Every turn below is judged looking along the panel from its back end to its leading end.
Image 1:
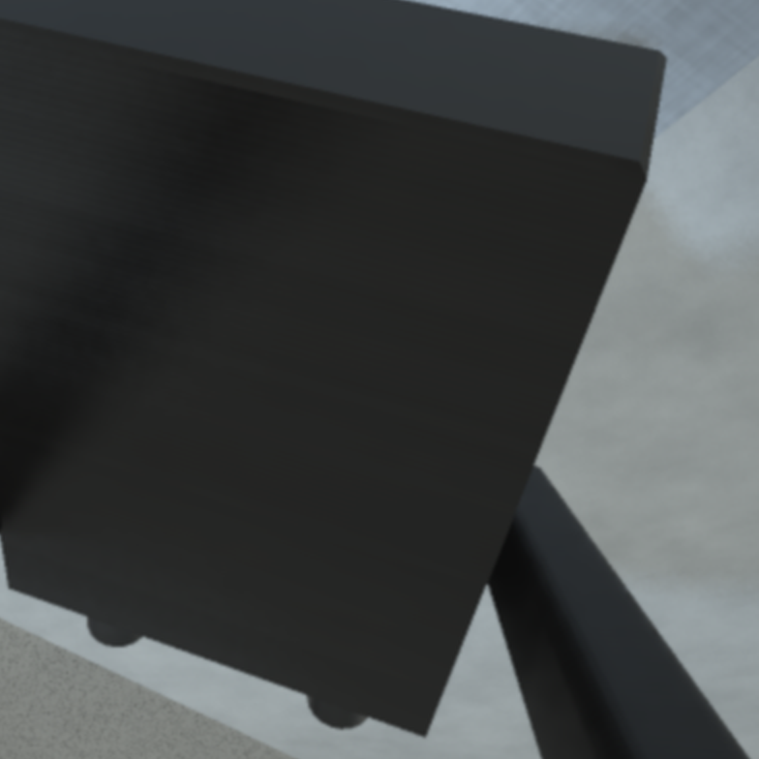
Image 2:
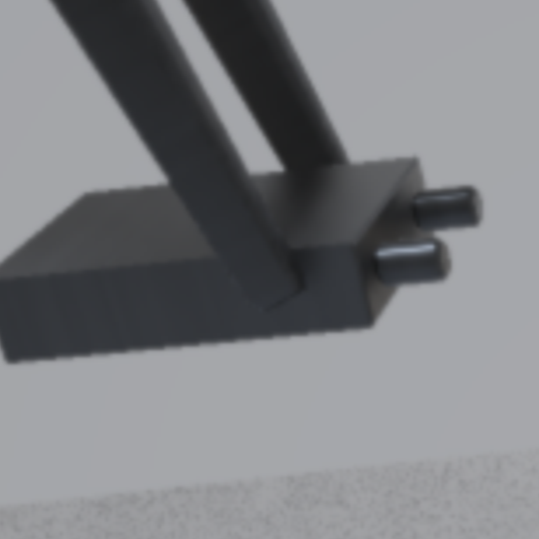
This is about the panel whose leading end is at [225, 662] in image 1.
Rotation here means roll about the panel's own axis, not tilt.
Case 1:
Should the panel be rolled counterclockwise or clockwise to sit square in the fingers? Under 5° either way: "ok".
counterclockwise
